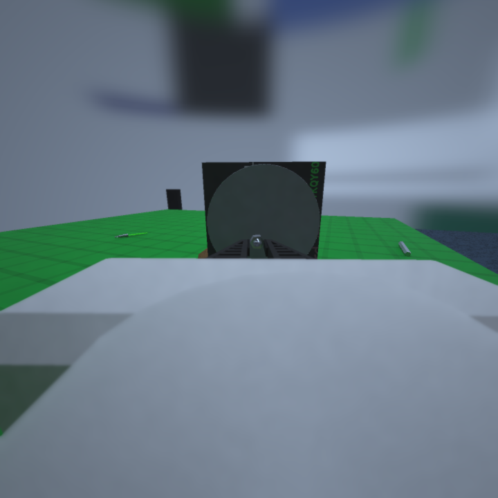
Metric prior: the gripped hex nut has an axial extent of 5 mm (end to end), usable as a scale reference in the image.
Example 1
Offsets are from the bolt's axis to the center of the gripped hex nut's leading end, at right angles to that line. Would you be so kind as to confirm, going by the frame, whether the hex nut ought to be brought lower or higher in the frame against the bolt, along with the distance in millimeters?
Lower, 4 mm

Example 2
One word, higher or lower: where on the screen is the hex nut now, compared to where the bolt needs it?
higher

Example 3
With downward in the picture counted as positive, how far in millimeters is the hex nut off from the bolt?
-4 mm
